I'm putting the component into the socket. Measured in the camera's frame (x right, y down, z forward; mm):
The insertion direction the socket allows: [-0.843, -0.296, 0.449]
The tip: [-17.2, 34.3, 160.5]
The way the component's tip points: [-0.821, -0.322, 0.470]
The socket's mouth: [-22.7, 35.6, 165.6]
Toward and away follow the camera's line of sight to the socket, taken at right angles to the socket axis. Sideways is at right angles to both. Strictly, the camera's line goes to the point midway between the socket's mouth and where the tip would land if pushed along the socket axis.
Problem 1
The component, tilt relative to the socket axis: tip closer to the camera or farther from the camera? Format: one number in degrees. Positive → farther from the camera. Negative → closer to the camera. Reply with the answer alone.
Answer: +0.9

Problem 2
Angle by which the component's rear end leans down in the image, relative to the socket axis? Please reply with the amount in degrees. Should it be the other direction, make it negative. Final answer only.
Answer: +2.2

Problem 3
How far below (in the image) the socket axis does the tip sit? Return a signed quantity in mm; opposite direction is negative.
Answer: -2.3

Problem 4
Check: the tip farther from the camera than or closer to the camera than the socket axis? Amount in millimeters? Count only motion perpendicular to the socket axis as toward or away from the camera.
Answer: 3.1 mm closer
